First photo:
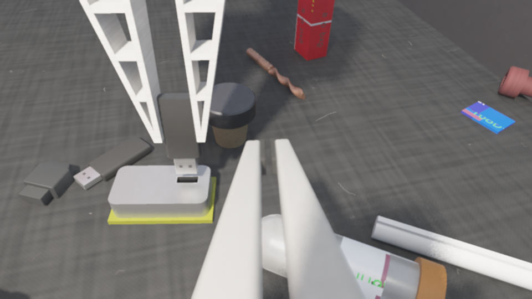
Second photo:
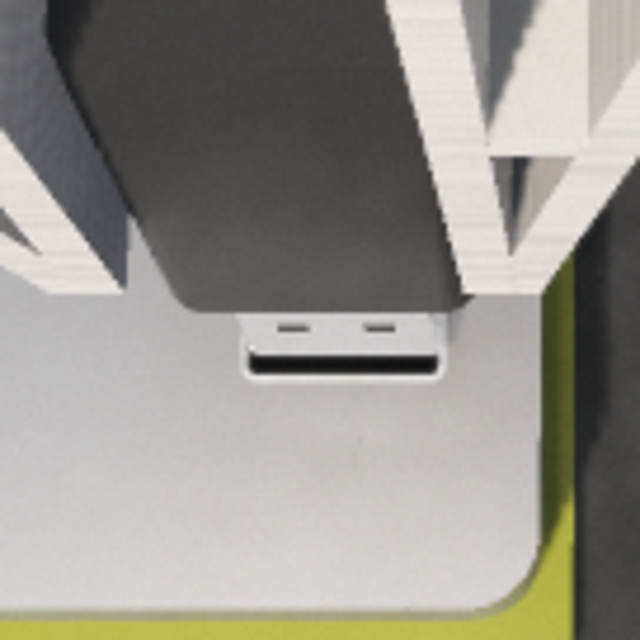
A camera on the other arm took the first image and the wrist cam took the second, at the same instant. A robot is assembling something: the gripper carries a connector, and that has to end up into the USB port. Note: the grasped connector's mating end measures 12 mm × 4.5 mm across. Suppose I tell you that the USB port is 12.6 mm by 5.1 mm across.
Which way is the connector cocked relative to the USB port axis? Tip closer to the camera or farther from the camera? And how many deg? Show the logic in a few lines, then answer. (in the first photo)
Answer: If it were straight, the connector would be seen about 44° from end-on
It's seen about 53° from end-on
Its top leans 53 - 44 = 9° farther from the camera, so its tip points closer to the camera
So: Closer, 9 deg
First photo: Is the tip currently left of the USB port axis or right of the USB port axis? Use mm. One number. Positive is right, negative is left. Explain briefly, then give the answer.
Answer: Tip at (187, 171), USB port at (187, 179)
Gap along the axis ≈ 6.9 mm
Pushed straight in, it lands at (188, 179)
Its miss has a component of 1.3 px right
Scale that way ≈ 1.72 px/mm
Offset = 1.3 / 1.72 = 0.8 mm
So: 0.8
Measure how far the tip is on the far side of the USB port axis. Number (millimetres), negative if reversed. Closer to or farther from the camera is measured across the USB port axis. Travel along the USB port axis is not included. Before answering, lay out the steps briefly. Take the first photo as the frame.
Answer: Tip at (187, 171), USB port at (187, 179)
Gap along the axis ≈ 6.9 mm
Pushed straight in, it lands at (188, 179)
Its miss has a component of 0.3 px closer to the camera
Scale that way ≈ 1.23 px/mm
Offset = 0.3 / 1.23 = 0.2 mm
So: -0.2
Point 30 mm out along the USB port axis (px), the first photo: (180, 142)
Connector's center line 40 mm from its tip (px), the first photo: (177, 111)
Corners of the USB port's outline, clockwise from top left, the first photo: (177, 176), (198, 176), (197, 182), (176, 183)
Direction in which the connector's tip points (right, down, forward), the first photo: [0.00, 0.82, 0.57]
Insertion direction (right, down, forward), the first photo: [-0.02, 0.72, 0.69]
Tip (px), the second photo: (347, 321)
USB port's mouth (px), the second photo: (343, 336)
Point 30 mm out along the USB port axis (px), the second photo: (295, 255)
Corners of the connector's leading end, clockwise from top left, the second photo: (254, 287), (442, 287), (440, 355), (251, 355)
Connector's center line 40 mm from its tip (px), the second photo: (263, 75)
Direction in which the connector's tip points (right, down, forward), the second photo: [0.00, 0.33, 0.94]
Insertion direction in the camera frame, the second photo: [-0.02, 0.18, 0.98]
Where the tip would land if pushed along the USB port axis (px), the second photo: (356, 337)
